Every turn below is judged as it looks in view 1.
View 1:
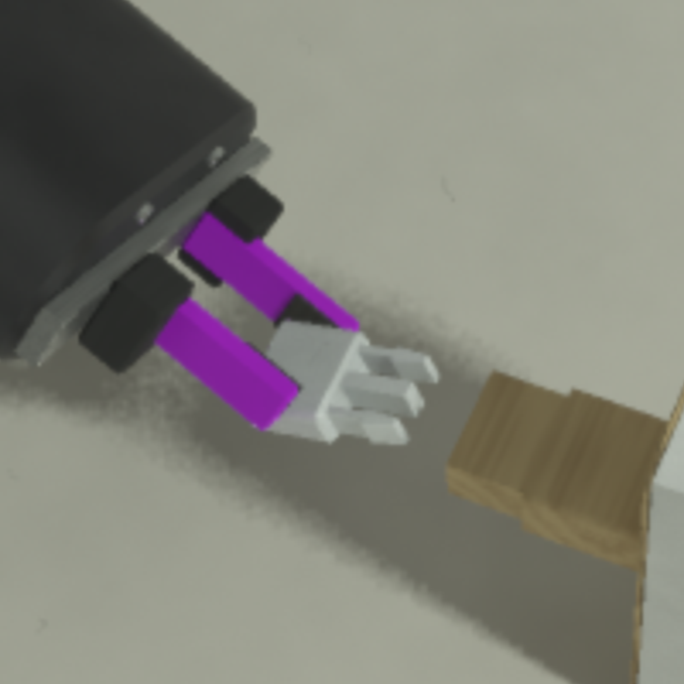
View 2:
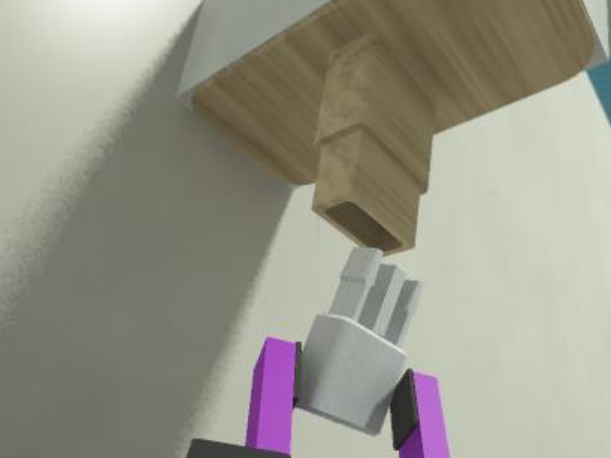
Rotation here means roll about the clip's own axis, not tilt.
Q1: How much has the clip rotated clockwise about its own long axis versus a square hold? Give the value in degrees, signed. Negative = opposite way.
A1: -29.8
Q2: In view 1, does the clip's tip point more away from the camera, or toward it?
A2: toward
